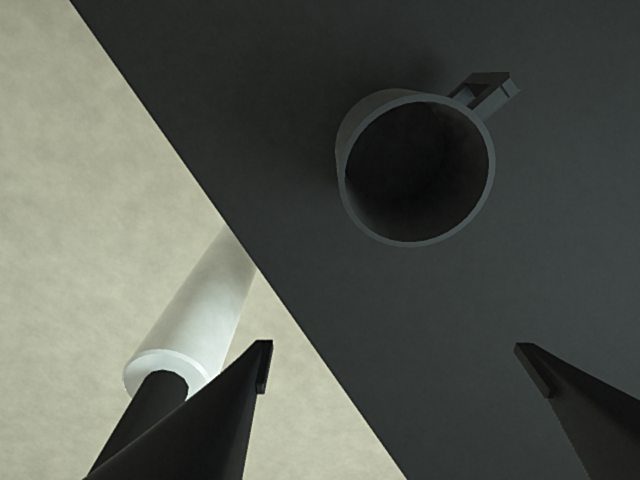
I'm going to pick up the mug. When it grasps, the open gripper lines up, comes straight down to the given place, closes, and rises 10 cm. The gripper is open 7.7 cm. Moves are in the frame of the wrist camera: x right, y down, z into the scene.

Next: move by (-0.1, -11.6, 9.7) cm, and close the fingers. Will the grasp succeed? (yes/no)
no

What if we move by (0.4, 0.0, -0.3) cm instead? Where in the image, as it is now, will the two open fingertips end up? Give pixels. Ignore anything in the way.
(283, 346) and (530, 349)

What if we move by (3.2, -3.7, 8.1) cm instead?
(350, 234) and (492, 235)

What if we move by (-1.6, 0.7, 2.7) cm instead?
(241, 341) and (435, 343)

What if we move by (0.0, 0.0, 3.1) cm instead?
(283, 321) and (473, 324)
